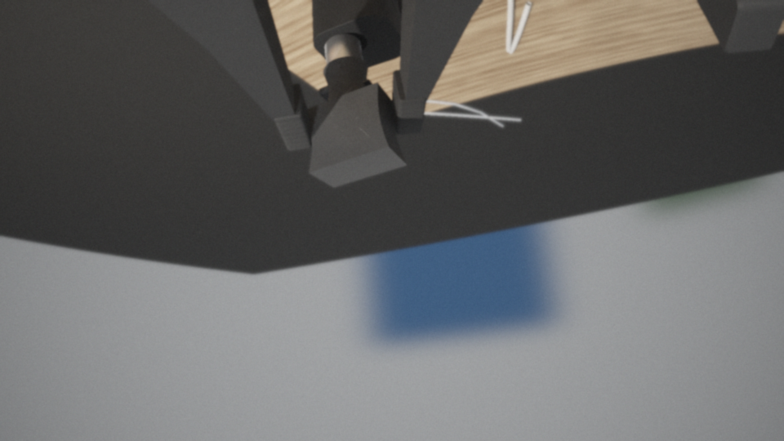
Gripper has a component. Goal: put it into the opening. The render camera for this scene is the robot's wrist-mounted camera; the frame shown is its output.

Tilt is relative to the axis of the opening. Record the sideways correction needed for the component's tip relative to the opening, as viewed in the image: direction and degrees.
Right, 2°
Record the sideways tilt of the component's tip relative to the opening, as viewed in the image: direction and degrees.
Left, 2°
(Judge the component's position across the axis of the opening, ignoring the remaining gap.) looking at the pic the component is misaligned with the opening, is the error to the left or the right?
to the left
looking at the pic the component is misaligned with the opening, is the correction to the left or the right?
to the right
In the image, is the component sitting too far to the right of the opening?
No
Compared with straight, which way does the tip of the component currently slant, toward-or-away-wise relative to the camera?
Away from the camera
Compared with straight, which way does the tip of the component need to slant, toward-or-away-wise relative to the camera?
Toward the camera
